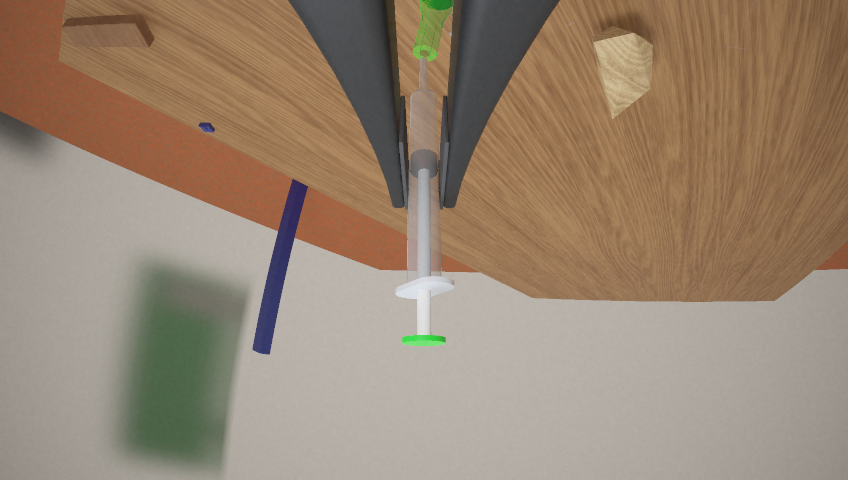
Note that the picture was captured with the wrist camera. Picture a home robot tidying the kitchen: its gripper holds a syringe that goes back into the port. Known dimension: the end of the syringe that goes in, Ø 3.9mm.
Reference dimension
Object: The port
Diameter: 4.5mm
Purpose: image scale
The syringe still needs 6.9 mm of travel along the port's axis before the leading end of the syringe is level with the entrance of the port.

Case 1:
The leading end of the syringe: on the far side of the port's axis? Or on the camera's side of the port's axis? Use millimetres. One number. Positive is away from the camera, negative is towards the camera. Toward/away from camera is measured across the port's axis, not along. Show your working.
Tip at [424, 59], port at [424, 53]
Gap along the axis ≈ 6.9 mm
Pushed straight in, it lands at [426, 48]
Its miss has a component of 5.4 px towards the camera
Scale that way ≈ 1.54 px/mm
Offset = 5.4 / 1.54 = 3.5 mm
Answer: -3.5
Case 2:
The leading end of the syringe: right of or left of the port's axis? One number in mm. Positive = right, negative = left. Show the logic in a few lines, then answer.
Tip at [424, 59], port at [424, 53]
Gap along the axis ≈ 6.9 mm
Pushed straight in, it lands at [426, 48]
Its miss has a component of 0.7 px right
Scale that way ≈ 2.37 px/mm
Offset = 0.7 / 2.37 = 0.3 mm
Answer: 0.3
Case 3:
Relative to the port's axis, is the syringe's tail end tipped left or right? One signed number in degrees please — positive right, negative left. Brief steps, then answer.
Tip at [424, 59]
50 mm back along its center line: [424, 157]
If it were straight, that would be at [400, 165]
The difference has a component of 20.5 px right
At about 2.93 px/mm, that's 20.5 / 2.93 = 7.0 mm
Its tail end leans asin(7.0 / 50) = 8° that way, so its tip points left
Answer: 8
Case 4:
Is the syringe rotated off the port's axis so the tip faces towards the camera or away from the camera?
away
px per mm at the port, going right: 2.3
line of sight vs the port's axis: 48°
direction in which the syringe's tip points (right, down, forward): [0.00, -0.92, 0.39]
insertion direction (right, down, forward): [0.16, -0.95, 0.26]
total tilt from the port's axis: 12°
